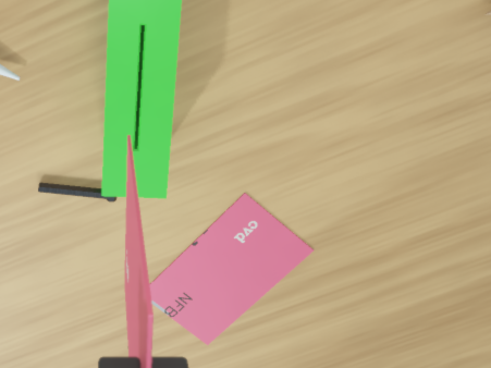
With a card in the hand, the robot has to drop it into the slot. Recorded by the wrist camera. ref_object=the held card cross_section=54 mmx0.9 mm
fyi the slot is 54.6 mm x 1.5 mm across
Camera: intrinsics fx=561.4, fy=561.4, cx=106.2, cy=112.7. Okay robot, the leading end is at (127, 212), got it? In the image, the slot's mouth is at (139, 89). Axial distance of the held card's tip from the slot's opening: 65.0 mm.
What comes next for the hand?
Shift the card 8.0 mm right and 22.7 mm to the near side. Then push it straight in.
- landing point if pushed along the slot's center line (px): (124, 141)
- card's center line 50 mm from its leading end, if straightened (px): (130, 311)
